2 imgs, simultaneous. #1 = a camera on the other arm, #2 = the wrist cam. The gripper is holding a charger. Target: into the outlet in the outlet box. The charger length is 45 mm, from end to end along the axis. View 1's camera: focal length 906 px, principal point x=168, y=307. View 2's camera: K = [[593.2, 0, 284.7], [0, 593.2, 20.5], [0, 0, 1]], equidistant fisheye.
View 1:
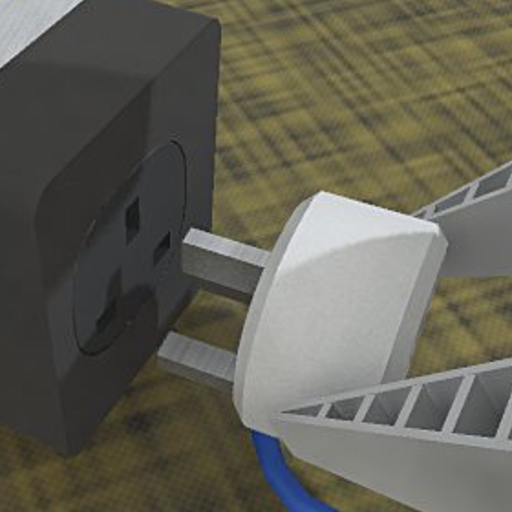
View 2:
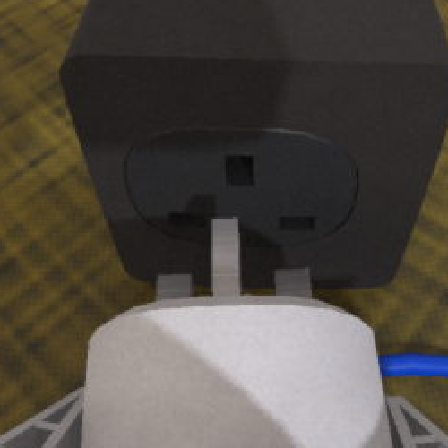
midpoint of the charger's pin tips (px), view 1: x=184, y=276
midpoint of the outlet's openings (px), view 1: x=133, y=249
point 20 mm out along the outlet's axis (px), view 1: x=224, y=284
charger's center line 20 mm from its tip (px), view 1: x=282, y=308
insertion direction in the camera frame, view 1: [-0.87, -0.36, 0.33]
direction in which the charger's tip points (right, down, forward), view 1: [-0.91, -0.31, 0.28]
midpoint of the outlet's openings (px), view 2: x=240, y=195
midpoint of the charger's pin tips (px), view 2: x=229, y=250
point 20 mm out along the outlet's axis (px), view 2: x=235, y=289
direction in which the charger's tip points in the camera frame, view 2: [-0.08, -0.61, 0.79]
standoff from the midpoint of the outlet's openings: 12.1 mm
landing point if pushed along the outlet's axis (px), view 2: x=233, y=196
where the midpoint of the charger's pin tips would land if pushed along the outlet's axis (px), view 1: x=130, y=255
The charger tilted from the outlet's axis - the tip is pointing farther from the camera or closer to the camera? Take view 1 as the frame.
closer
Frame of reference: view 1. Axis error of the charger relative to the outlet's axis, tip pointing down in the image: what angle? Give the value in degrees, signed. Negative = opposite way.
3
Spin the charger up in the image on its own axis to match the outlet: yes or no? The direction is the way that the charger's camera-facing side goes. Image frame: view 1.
yes
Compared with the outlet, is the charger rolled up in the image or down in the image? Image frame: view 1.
down
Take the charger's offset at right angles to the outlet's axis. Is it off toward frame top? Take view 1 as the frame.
No
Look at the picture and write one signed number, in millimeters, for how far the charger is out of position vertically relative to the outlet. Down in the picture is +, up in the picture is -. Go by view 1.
+1.3 mm
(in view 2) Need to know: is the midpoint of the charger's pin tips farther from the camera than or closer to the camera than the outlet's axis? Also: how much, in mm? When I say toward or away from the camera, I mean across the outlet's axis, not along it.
0.5 mm farther
